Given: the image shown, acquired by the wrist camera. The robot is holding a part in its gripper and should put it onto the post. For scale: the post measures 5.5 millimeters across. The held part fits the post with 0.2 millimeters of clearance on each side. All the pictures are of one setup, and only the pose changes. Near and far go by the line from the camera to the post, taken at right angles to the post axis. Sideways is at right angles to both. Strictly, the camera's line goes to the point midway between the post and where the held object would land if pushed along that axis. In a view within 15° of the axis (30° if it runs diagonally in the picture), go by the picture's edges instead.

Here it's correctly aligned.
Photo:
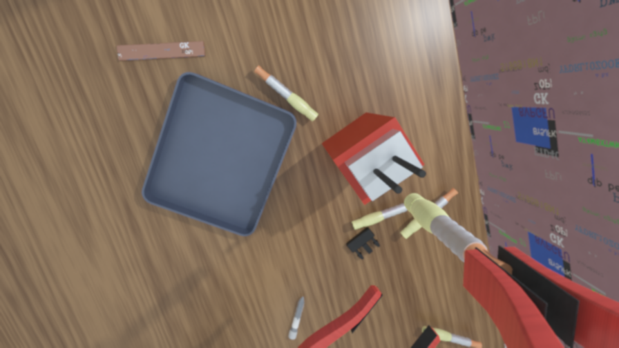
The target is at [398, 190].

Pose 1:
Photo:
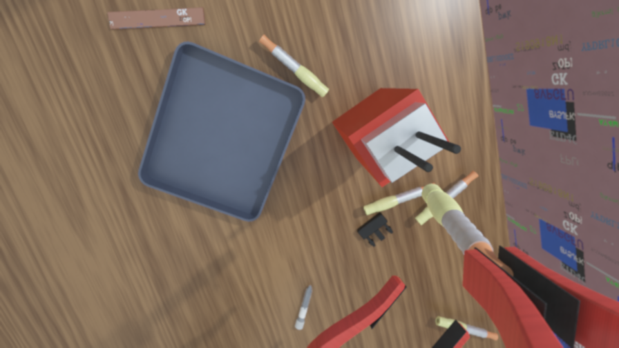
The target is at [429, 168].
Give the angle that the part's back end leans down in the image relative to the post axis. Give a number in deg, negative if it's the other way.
+2

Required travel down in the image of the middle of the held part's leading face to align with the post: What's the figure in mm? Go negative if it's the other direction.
-15.0

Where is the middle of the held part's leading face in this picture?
[430, 192]

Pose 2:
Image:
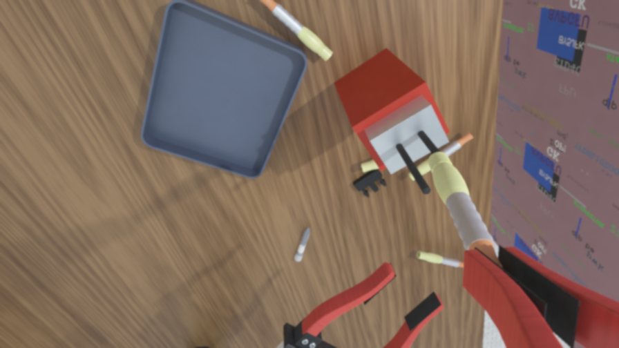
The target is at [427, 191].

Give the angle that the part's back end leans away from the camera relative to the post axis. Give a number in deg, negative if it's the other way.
-5

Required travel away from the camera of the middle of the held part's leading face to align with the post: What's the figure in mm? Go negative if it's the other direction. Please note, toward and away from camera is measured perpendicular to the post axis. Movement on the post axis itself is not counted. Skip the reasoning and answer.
+25.3

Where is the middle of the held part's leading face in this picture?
[438, 160]

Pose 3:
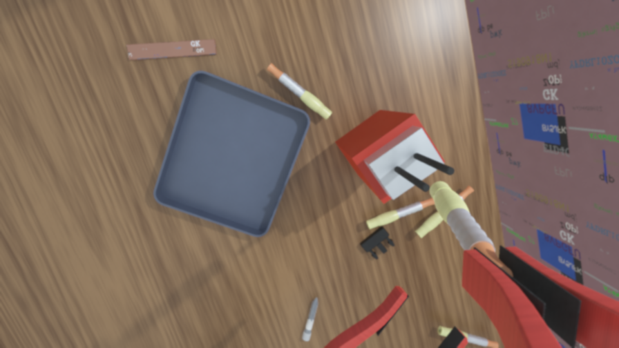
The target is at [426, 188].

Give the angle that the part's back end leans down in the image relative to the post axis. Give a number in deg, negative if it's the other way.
+6

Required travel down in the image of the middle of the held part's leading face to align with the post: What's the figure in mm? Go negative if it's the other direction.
+4.7

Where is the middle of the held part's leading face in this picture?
[439, 190]

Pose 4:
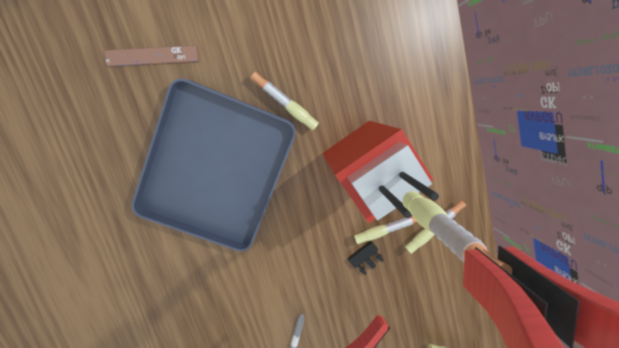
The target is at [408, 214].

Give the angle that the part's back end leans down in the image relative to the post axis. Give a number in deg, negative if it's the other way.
+1

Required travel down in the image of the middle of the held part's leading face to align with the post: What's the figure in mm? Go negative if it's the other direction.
+10.1

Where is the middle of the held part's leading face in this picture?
[411, 199]

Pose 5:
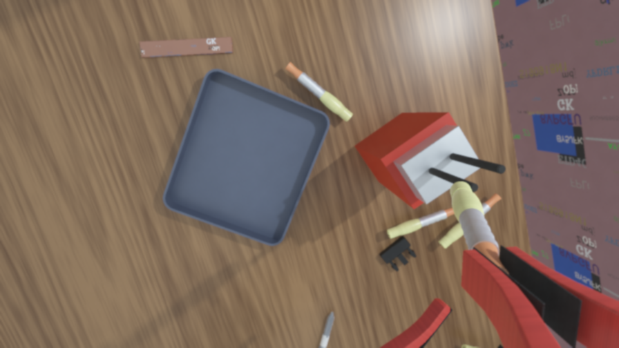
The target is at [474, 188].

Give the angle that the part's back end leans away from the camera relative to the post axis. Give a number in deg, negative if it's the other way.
-14

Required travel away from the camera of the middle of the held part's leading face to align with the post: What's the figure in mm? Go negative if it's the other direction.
+8.7

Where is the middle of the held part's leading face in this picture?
[460, 190]

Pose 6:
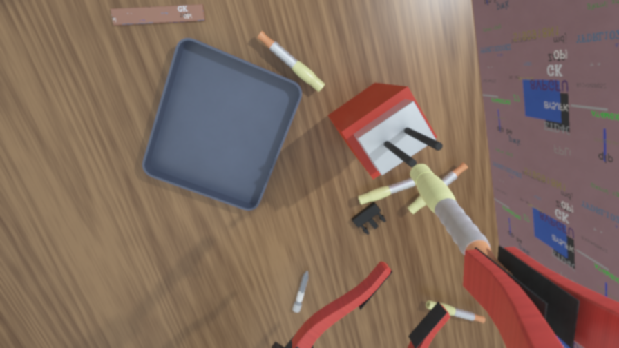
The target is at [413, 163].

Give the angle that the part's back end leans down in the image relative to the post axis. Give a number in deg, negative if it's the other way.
+10

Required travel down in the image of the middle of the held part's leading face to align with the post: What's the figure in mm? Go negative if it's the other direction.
+0.1

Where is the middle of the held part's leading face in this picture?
[419, 172]

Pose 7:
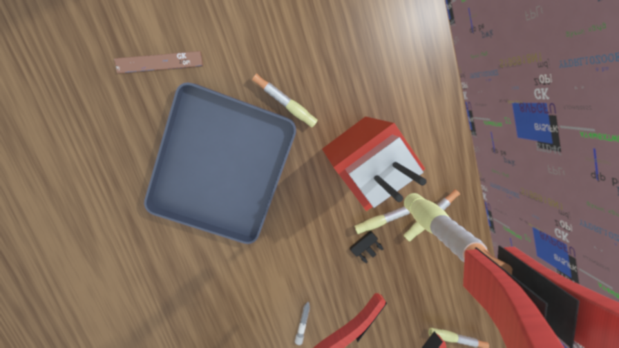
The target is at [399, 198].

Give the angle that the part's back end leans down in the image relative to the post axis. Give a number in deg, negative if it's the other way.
0

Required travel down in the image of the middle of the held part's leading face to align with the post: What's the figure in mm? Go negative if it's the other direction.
+5.6

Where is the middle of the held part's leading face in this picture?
[413, 202]
